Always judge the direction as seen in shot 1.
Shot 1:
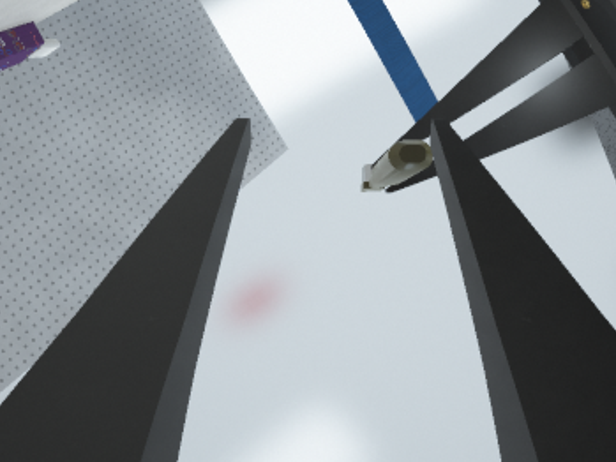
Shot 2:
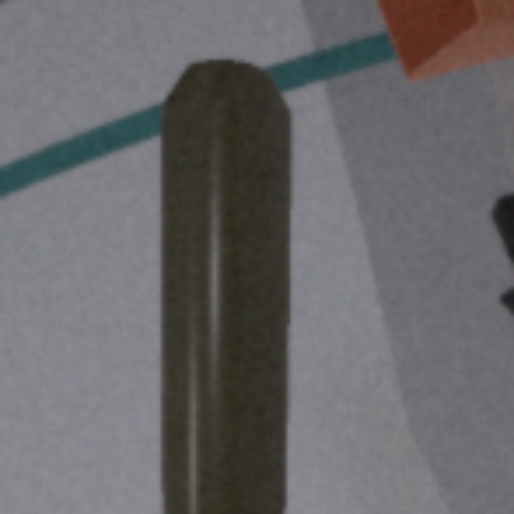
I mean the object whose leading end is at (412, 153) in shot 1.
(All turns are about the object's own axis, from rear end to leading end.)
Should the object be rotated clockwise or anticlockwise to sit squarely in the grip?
anticlockwise

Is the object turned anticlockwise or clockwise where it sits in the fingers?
clockwise
